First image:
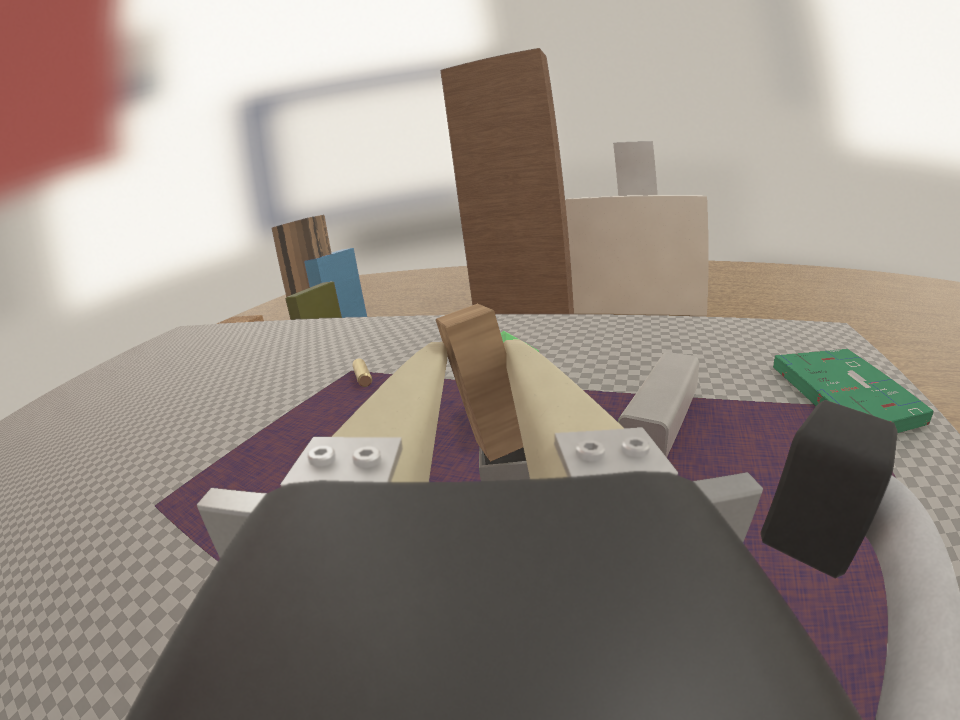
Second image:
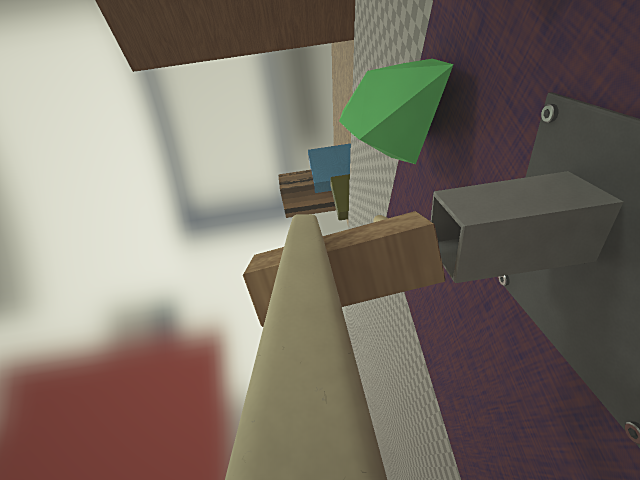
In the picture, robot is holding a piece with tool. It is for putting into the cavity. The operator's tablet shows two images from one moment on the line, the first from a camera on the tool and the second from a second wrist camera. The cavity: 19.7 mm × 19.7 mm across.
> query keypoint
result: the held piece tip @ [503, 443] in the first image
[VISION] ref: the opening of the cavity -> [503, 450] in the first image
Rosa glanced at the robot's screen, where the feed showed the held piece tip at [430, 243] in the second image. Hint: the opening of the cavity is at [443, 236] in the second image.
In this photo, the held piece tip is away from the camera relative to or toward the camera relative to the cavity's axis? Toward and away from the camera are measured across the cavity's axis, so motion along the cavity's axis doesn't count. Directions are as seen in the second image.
Toward
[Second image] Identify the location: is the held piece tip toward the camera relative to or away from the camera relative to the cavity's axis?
Toward
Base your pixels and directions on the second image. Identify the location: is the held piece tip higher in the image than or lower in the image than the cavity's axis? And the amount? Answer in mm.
Lower, 1.8 mm
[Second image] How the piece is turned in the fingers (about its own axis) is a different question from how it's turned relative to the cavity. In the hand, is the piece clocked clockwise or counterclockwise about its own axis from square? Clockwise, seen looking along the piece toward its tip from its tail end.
Counterclockwise
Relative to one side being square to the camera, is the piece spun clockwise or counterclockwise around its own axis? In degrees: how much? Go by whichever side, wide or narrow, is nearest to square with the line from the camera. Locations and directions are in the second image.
Clockwise, 21°
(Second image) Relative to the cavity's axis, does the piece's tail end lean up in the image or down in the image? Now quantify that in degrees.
Down, 6°
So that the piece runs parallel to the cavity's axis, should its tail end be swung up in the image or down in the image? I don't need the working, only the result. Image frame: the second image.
Up
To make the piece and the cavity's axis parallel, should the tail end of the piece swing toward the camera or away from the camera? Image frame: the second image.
Toward
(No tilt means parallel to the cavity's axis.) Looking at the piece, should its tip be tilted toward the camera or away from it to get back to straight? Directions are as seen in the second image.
away
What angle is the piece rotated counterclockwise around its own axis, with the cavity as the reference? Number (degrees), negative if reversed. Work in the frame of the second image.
20
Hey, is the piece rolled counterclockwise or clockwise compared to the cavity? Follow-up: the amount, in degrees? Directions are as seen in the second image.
Counterclockwise, 20°
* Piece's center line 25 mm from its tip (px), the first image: [487, 393]
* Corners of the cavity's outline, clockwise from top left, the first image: [482, 440], [524, 435], [527, 460], [481, 465]
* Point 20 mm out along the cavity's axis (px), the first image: [499, 411]
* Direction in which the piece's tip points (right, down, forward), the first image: [0.28, 0.90, 0.34]
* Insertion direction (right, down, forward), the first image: [0.13, 0.92, 0.37]
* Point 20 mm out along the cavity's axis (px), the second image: [383, 245]
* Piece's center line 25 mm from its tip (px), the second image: [355, 263]
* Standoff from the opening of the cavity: 5.5 mm
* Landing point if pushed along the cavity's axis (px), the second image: [447, 241]
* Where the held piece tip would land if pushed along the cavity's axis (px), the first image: [504, 453]
